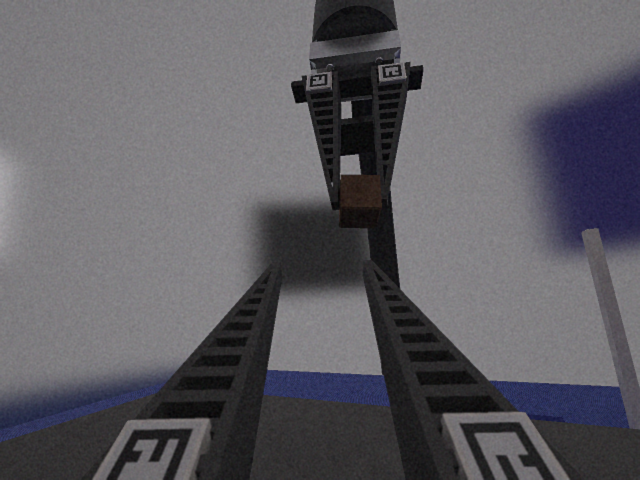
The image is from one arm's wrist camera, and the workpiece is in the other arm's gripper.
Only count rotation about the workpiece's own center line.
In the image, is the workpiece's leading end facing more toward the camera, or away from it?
toward
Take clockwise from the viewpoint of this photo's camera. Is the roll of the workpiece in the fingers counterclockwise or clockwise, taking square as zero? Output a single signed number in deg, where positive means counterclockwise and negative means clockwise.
-8
